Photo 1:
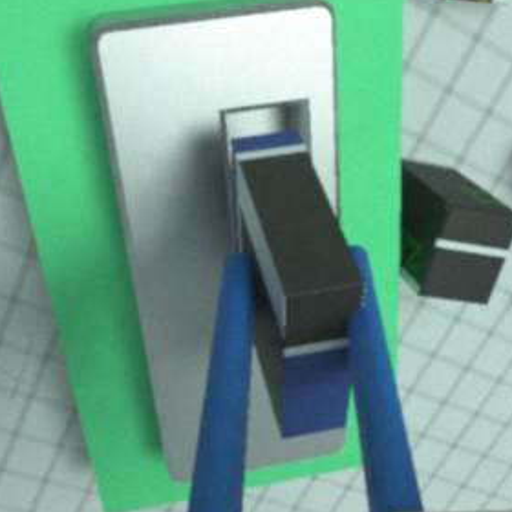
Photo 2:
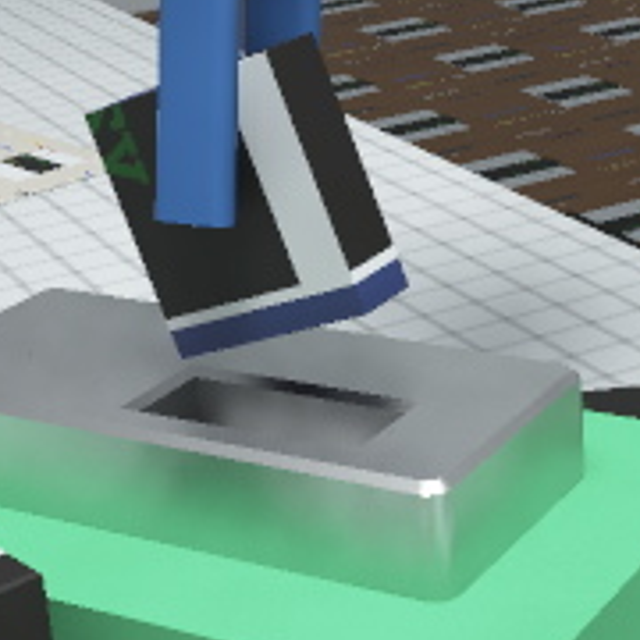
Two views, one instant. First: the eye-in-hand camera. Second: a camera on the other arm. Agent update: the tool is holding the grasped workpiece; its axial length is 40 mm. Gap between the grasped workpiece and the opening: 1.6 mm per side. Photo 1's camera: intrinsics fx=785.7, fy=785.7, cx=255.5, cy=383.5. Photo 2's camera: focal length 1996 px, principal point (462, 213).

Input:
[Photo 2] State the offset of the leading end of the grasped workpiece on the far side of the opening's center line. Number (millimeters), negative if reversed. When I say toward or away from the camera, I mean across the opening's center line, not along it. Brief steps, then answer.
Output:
Photo 2: leading end at (293, 323), opening at (268, 405)
Photo 1: leading end at (264, 215), opening at (272, 207)
Let g be the gap along the axis, d the offset away from photo 2's camera, and s the offset to the right in photo 2
s ≈ 5.0 mm
In photo 2 it looks 11.8 mm out along the axis: 0.92 g + 0.4 d = 11.8
In photo 1 it looks -2.0 mm across the axis (right is positive): -0.99 d - 0.15 s = -2.0
Solving: g = 12.3 mm, d = 1.3 mm
Final answer: 1.3
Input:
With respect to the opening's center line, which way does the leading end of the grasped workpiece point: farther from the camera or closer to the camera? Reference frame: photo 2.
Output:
closer
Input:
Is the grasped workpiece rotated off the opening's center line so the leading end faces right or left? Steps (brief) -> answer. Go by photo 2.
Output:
Leading end at (293, 323)
20 mm back along its center line: (245, 201)
If it were straight, that would be at (281, 198)
The difference has a component of 35.5 px left
At about 6.74 px/mm, that's 35.5 / 6.74 = 5.3 mm
Its tail end leans asin(5.3 / 20) = 15° that way, so its leading end points right
Final answer: right
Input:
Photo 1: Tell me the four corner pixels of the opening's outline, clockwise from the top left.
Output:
(226, 116), (303, 105), (311, 287), (244, 298)
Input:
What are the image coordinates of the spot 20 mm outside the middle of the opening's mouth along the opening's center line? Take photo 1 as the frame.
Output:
(294, 242)
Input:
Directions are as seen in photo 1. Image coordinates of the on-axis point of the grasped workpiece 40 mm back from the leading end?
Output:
(318, 367)
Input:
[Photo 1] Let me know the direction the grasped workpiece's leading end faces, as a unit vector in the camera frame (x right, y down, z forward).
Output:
[-0.22, -0.76, 0.61]
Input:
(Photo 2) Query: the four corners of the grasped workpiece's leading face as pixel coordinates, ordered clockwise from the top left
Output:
(181, 359), (228, 331), (409, 286), (366, 315)
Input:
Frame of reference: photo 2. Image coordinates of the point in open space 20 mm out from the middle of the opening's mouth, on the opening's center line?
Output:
(255, 282)
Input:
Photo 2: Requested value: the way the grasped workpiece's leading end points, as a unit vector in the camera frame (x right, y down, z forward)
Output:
[0.35, 0.93, 0.14]
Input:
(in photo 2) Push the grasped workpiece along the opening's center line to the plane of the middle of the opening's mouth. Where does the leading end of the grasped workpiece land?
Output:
(301, 398)
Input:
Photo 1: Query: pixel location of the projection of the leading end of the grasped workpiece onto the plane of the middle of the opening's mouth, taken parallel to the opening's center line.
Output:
(252, 195)
